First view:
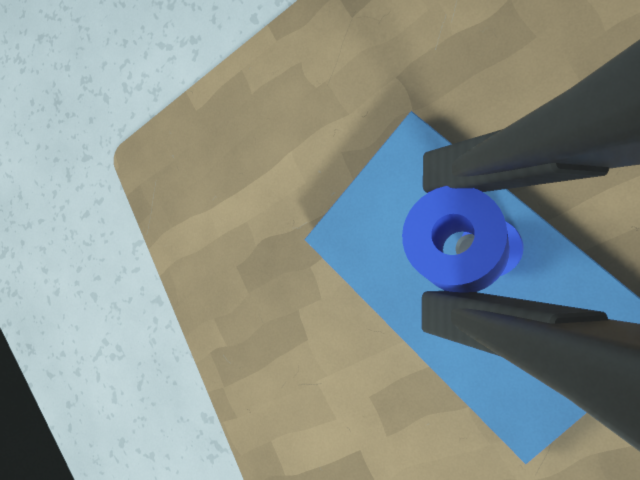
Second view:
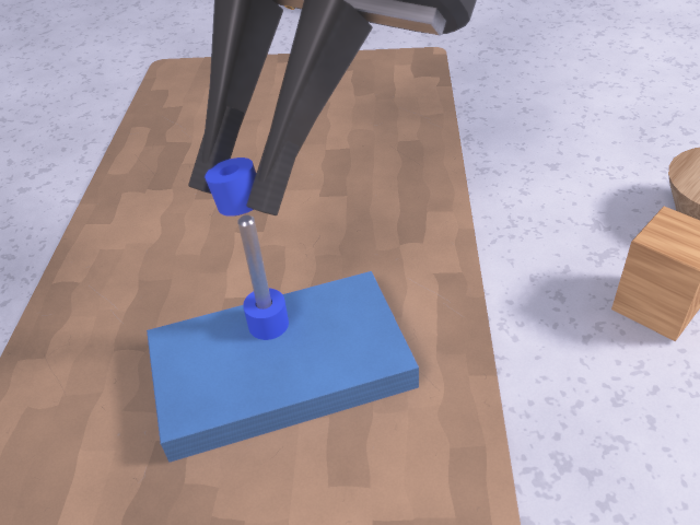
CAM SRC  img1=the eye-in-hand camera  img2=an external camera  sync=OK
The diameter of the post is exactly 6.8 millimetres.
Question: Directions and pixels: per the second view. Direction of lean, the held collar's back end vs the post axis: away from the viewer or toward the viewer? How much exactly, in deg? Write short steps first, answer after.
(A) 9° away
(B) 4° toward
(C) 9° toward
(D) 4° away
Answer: If it were straight, the held collar would be seen about 53° from end-on
It's seen about 62° from end-on
Its back end leans 62 - 53 = 9° away from the viewer, so its leading end points toward the viewer
=> A
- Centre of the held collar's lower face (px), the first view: [462, 249]
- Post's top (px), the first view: [470, 248]
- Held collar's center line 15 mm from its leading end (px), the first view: [452, 234]
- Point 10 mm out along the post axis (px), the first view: [464, 249]
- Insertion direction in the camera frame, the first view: [0.40, 0.01, 0.92]
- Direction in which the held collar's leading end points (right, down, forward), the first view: [0.37, 0.21, 0.91]
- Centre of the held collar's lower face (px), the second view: [241, 203]
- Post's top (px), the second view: [245, 218]
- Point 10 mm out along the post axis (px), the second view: [241, 199]
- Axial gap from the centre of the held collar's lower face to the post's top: 8.5 mm
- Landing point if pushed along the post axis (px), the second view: [245, 219]
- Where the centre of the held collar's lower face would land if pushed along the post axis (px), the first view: [467, 249]

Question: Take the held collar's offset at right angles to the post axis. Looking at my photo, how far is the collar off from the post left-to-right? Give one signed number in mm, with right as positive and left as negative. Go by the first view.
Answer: -0.6 mm

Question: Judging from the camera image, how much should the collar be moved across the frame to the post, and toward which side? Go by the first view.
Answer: 0.6 mm toward the right

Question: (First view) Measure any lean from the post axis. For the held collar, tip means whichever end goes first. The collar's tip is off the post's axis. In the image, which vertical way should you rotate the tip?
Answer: Up

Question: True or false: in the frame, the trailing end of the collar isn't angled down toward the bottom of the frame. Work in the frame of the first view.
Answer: True
